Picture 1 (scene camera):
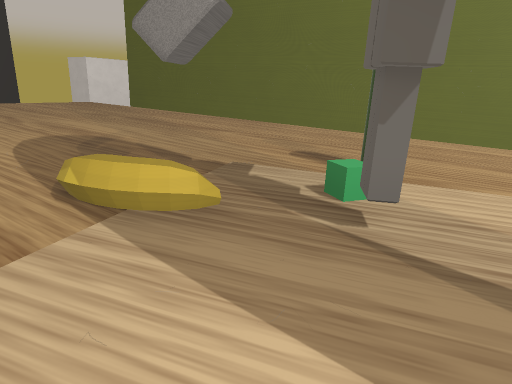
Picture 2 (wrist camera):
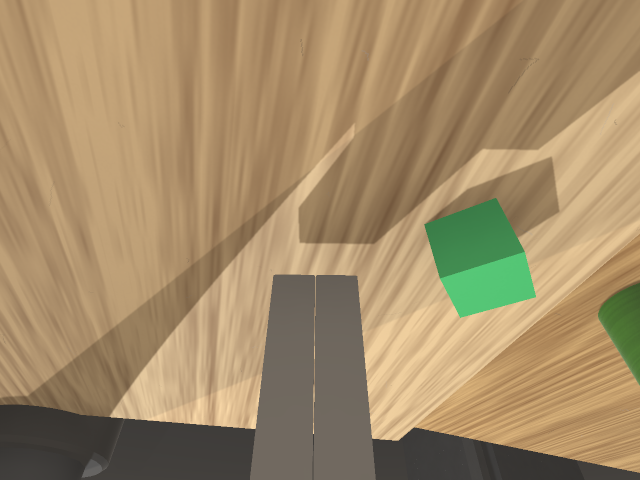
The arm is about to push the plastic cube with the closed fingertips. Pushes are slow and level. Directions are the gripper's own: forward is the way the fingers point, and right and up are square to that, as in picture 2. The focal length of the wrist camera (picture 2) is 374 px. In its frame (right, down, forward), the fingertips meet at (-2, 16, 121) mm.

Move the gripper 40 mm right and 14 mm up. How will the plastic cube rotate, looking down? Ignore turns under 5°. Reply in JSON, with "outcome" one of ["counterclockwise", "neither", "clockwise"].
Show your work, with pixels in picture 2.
The push goes from (315, 288) to (449, 261).
In picture 2, it goes mostly right.
The center of mass is at (477, 259). Projected to the push's height, it's at (483, 272).
The push's line passes above the center of mass.
Pushing right, above the center of mass, turns it clockwise.
Answer: {"outcome": "clockwise"}
